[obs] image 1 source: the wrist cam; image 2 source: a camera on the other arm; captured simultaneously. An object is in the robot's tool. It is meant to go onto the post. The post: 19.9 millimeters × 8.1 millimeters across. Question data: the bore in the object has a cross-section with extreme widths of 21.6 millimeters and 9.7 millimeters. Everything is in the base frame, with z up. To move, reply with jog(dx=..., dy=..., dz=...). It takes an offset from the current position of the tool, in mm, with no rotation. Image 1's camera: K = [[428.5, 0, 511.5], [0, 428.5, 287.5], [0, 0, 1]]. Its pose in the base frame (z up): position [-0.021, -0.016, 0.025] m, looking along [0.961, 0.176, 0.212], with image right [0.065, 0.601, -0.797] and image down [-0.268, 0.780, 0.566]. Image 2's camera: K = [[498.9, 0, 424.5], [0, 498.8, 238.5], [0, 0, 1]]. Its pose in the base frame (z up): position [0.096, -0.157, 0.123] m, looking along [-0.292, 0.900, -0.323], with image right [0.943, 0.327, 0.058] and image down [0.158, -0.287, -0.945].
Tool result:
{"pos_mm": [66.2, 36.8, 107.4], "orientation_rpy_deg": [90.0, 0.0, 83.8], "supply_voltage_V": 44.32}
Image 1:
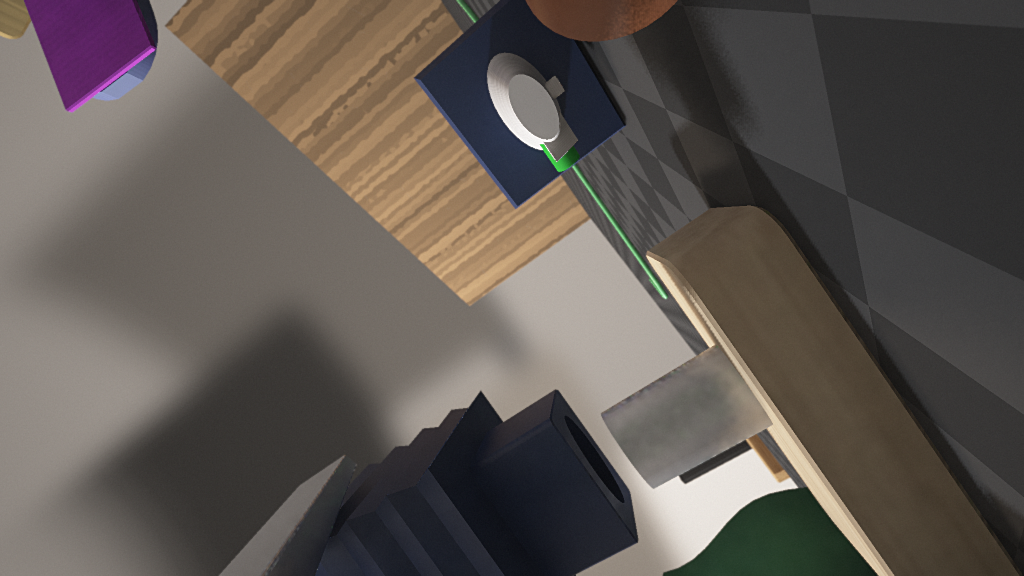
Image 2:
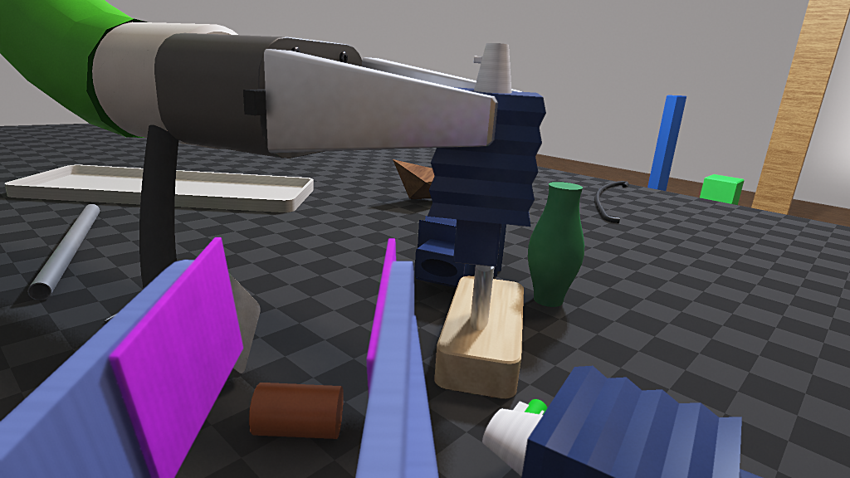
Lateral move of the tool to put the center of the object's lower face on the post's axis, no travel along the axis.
jog(dx=3.2, dy=4.5, dz=0.0)

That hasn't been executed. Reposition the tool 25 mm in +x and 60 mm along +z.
jog(dx=25.0, dy=0.0, dz=60.0)
